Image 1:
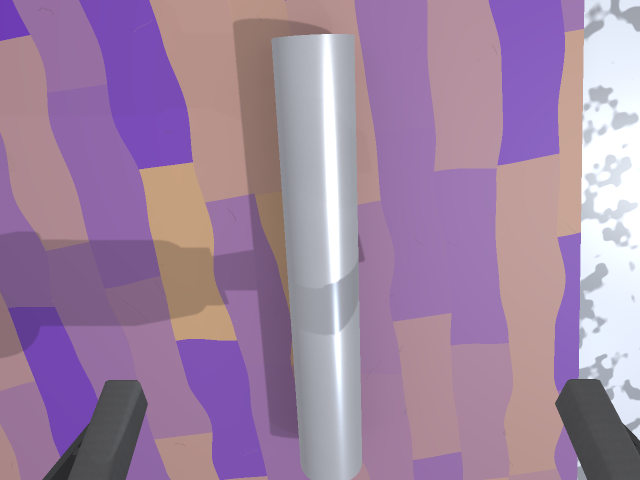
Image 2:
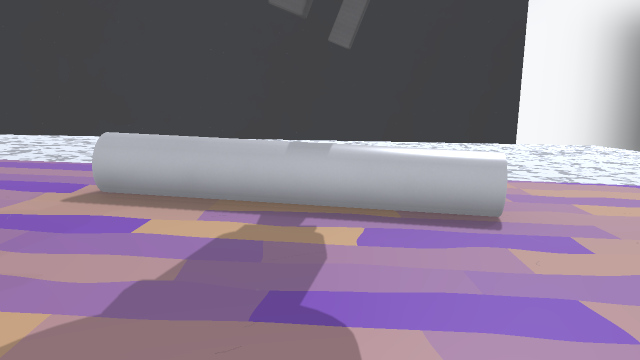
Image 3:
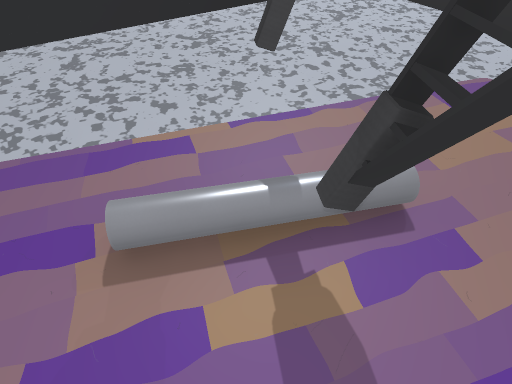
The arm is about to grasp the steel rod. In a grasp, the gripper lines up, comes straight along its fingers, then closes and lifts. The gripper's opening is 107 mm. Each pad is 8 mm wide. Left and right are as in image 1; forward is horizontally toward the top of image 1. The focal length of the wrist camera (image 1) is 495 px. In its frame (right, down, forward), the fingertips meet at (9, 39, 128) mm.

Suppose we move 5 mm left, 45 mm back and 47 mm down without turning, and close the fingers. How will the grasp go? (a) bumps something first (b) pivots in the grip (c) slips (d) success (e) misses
c

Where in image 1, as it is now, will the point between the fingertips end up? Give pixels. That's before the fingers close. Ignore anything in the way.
(327, 415)
